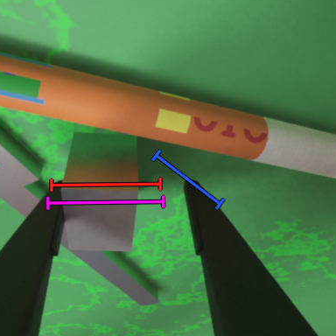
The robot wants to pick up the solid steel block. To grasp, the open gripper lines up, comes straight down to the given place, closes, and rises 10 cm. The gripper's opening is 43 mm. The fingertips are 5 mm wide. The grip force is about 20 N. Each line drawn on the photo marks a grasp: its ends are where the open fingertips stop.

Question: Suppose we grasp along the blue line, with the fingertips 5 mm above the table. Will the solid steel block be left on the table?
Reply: Yes
